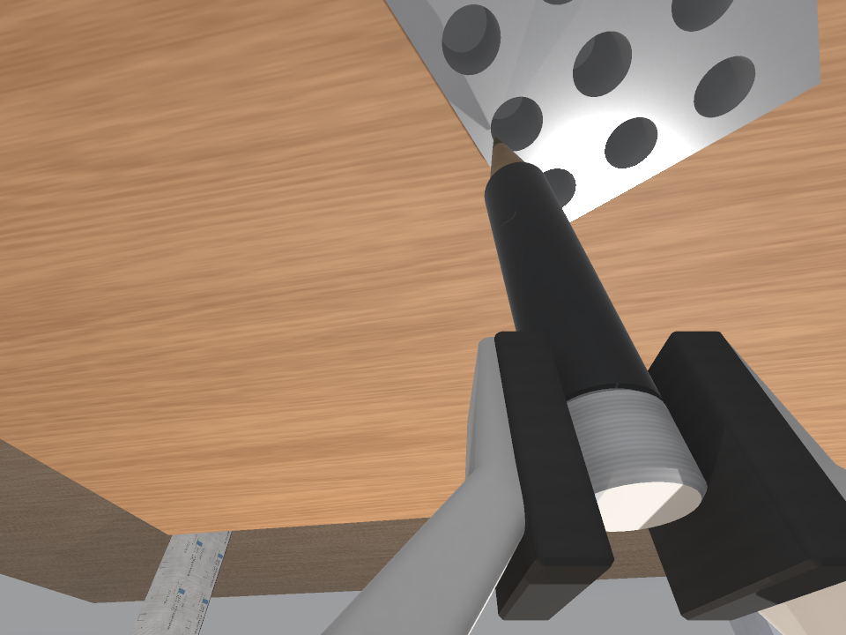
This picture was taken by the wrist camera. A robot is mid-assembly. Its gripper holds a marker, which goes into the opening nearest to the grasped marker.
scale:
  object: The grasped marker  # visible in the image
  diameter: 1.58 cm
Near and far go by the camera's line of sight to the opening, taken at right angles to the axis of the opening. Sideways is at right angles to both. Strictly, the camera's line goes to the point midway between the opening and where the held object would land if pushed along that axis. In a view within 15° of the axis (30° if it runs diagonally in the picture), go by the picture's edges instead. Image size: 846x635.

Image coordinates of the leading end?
[495, 139]
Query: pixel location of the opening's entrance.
[516, 125]
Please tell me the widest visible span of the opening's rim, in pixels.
58 px
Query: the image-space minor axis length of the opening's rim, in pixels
49 px
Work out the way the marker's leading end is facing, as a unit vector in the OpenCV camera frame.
[0.00, -0.69, 0.73]
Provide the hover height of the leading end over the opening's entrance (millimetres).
4 mm
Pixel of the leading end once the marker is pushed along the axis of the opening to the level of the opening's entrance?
[494, 135]
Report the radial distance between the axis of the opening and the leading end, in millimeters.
8 mm
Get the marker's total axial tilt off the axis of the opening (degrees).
0°
